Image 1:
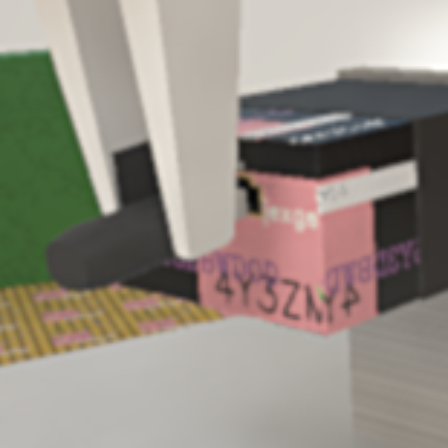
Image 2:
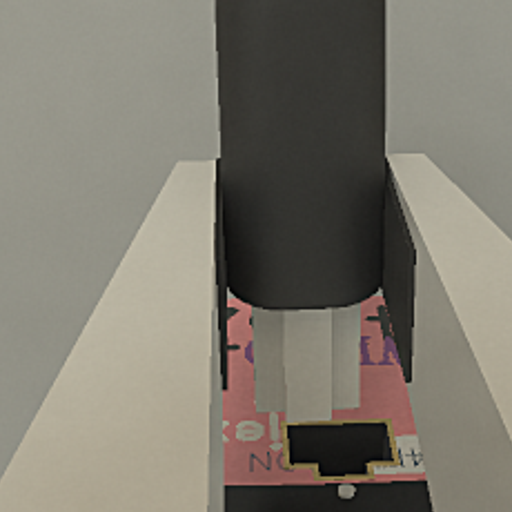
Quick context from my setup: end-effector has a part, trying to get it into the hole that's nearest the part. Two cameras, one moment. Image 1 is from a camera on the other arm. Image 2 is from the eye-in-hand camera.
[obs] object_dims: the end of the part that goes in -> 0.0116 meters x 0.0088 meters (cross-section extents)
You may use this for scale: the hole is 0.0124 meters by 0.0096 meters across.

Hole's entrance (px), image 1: (244, 198)
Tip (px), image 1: (230, 200)
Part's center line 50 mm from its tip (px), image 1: (73, 263)
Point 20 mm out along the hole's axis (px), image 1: (186, 213)
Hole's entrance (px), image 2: (339, 443)
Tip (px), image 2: (305, 395)
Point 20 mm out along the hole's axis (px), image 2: (347, 307)
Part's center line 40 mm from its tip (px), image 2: (301, 60)
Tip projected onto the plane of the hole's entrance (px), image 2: (303, 454)
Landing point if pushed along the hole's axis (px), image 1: (255, 193)

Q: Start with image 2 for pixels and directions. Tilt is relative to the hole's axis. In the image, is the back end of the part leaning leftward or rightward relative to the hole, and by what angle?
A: Leftward, 3°

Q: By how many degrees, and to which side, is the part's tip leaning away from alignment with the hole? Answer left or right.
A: 3 degrees, right

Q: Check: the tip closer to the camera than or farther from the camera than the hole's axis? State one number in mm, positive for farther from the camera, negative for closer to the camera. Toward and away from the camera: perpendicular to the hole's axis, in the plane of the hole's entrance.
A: -2.4

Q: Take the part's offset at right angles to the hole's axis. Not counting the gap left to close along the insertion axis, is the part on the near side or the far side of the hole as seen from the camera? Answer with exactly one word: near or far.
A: near

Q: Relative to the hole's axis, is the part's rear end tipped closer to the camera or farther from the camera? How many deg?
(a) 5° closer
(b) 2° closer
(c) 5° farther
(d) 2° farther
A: c

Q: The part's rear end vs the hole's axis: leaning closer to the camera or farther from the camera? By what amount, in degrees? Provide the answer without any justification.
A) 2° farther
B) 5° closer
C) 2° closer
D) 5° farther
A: D
